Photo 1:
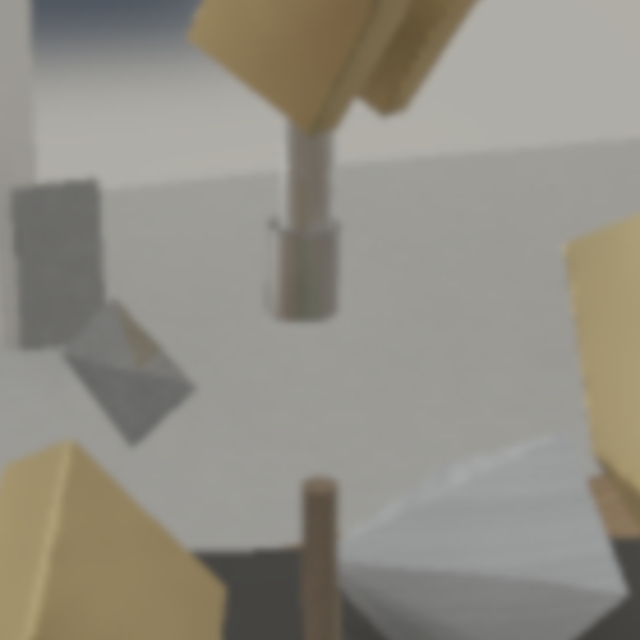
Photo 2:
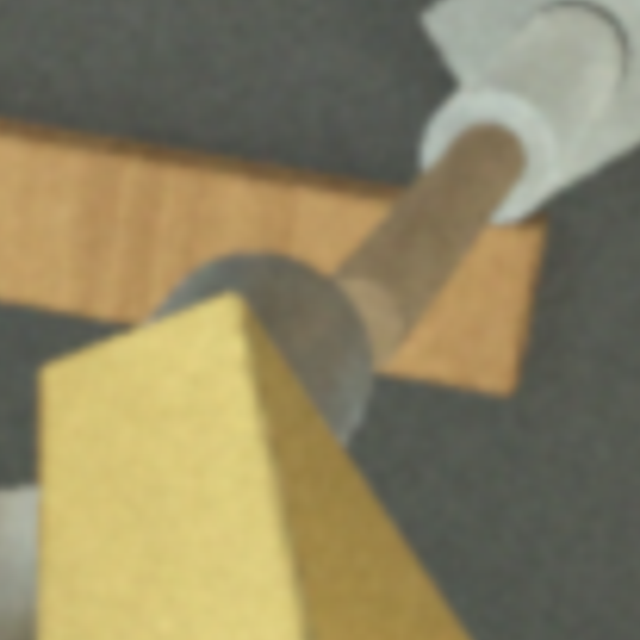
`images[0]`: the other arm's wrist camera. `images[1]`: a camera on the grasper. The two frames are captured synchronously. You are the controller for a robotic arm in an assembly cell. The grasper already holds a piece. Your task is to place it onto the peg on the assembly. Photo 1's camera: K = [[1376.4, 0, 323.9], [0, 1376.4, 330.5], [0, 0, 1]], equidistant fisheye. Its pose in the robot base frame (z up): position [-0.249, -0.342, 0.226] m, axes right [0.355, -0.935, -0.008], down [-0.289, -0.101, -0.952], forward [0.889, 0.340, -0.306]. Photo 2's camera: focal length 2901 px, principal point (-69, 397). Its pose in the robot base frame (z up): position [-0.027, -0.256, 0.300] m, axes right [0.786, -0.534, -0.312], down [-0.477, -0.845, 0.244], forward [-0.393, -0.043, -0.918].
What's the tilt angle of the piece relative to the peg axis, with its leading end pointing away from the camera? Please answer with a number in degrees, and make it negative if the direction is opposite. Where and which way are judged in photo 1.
+4

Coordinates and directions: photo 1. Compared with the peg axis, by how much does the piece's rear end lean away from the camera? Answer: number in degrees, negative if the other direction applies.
-4

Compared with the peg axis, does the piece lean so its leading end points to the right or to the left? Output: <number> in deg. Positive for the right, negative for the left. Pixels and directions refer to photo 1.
-3

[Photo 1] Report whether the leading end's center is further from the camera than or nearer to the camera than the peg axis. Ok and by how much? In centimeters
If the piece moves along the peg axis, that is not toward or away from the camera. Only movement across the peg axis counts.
Further, 0.4 cm
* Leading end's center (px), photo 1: (301, 310)
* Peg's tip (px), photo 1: (319, 484)
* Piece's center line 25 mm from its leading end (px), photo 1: (307, 146)
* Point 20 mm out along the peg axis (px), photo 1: (318, 359)
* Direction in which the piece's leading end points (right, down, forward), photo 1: [-0.04, 0.93, 0.37]
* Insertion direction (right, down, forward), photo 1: [0.01, 0.95, 0.31]
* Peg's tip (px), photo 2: (351, 328)
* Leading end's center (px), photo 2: (263, 356)
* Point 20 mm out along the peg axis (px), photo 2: (281, 416)
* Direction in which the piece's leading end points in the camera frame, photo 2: [0.31, -0.33, 0.89]
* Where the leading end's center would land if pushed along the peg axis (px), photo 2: (359, 248)
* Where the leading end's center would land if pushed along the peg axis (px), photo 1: (304, 474)

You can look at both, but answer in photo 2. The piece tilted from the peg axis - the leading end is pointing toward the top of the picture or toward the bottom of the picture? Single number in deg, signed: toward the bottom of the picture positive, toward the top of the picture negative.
-5

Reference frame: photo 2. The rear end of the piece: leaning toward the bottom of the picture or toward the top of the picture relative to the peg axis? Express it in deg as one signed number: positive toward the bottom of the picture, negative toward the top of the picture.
+5
